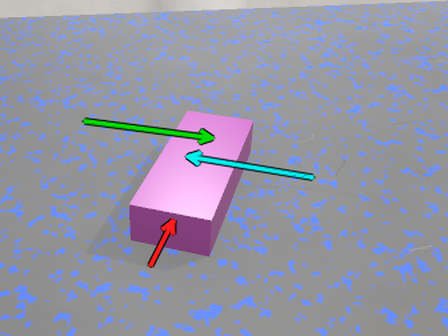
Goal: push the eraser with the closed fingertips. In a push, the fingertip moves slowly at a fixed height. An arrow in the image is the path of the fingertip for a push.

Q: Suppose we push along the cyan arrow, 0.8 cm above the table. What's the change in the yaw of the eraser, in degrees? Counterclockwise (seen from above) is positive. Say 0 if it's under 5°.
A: 37
